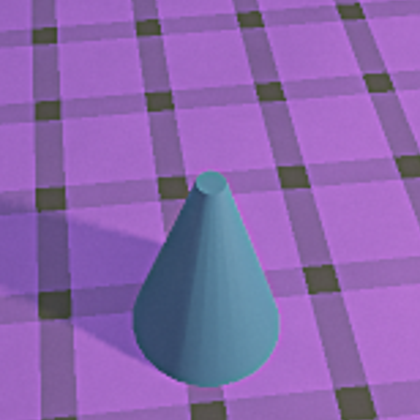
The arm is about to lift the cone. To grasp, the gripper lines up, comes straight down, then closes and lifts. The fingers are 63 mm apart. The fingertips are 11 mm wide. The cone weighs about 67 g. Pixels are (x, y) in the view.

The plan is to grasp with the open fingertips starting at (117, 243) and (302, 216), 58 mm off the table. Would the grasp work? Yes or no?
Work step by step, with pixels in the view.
Way in: clear.
The fingers overlap it by 20 mm from their tips.
Width at the pads: 20 mm
Once gripped, the pads press on it about 15° from head-on.
Weight: about 67 g
Center of mass: (207, 281), 4 mm horizontally from the middle of where it's gripped
The pads can hold that.
Answer: Yes
